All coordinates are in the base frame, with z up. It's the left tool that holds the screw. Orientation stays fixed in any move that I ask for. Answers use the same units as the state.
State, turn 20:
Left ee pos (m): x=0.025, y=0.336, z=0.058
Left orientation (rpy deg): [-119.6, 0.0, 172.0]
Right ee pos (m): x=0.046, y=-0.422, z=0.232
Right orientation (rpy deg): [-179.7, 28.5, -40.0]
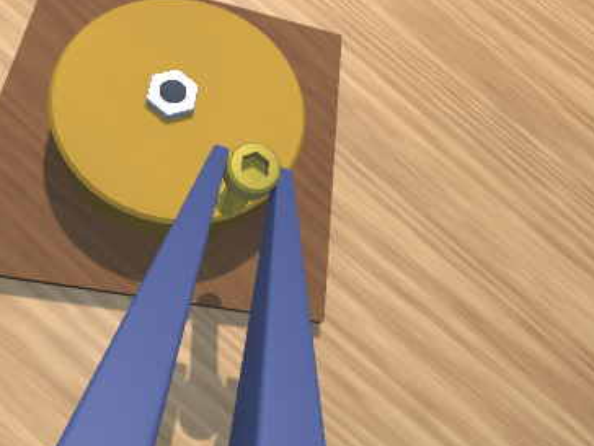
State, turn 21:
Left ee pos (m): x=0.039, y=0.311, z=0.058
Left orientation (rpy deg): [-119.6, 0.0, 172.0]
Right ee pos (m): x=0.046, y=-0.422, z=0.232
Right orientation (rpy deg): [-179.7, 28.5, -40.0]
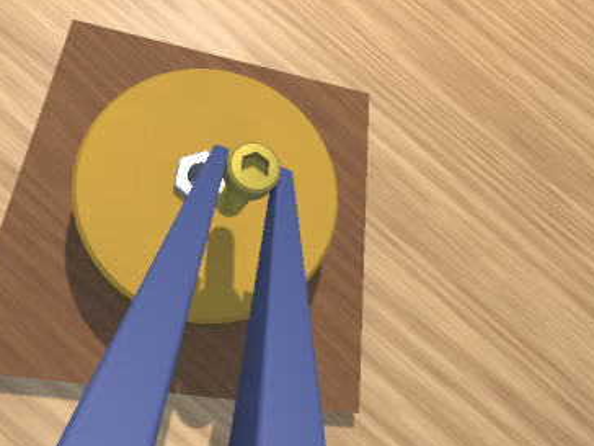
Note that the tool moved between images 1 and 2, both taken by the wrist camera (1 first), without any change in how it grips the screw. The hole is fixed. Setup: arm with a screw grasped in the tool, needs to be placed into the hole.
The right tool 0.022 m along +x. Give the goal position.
x=0.068, y=-0.422, z=0.232
